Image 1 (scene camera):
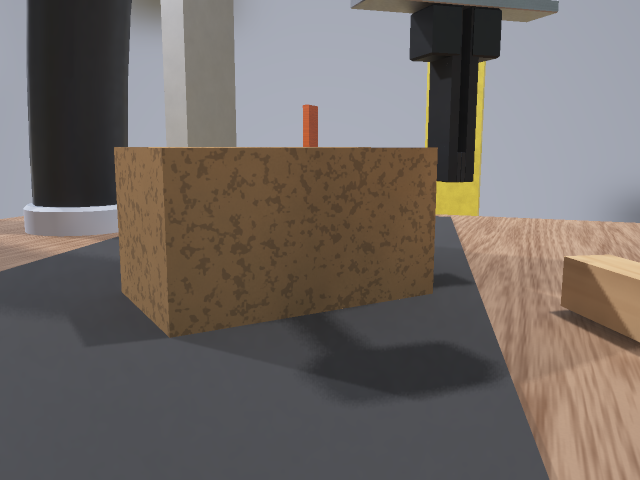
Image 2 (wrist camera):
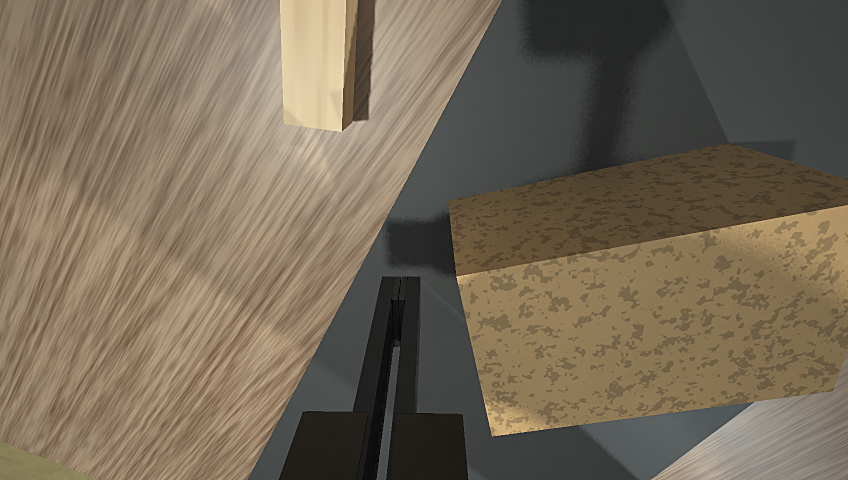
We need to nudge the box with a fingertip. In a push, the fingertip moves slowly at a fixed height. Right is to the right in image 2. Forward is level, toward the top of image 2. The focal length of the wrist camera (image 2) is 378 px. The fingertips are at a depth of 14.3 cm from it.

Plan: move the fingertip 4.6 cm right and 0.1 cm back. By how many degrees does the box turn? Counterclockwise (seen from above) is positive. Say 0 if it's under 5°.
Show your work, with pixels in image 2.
The push goes from [402, 299] to [522, 304].
In image 2, it goes mostly right.
The center of mass is at [615, 283]. Projected to the push's height, it's at [635, 308].
The push's line passes through the center of mass.
Pushing right, through the center of mass, slides it with almost no turn.
Answer: 0
